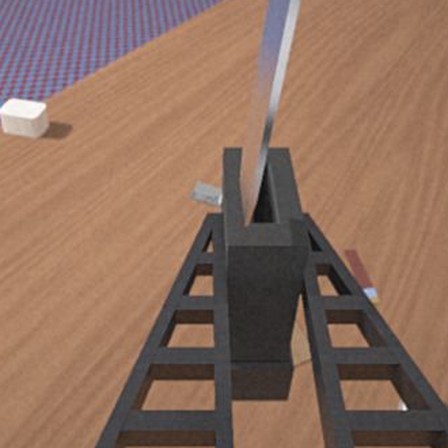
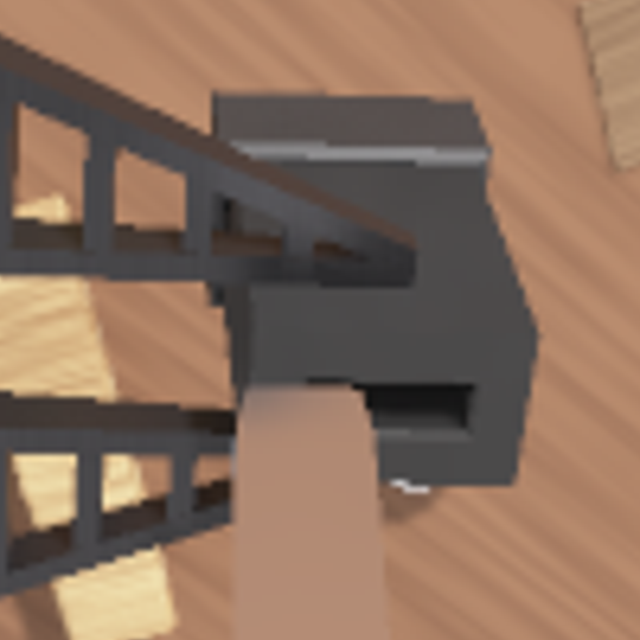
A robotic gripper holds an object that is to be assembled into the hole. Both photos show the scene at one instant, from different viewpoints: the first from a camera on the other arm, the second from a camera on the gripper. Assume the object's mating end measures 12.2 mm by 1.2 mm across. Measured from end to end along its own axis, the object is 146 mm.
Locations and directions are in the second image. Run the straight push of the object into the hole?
Not yet. Tilt the object's back end 4° right and 3° towards the camera, pivoting on its tip. Move the object 7.3 mm right and 7.2 mm away from the camera. Then guide it straight in.
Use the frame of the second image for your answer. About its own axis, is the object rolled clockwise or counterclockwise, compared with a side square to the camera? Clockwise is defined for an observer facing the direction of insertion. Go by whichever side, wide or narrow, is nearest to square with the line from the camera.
clockwise
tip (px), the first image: (243, 202)
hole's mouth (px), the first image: (261, 191)
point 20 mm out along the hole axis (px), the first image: (268, 119)
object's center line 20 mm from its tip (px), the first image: (258, 126)
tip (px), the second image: (302, 390)
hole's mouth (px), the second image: (387, 409)
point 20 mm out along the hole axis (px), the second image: (410, 507)
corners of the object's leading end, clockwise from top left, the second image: (247, 386), (359, 388), (358, 395), (246, 392)
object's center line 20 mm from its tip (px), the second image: (306, 507)
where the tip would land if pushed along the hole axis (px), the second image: (297, 358)
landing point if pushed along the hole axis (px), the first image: (241, 226)
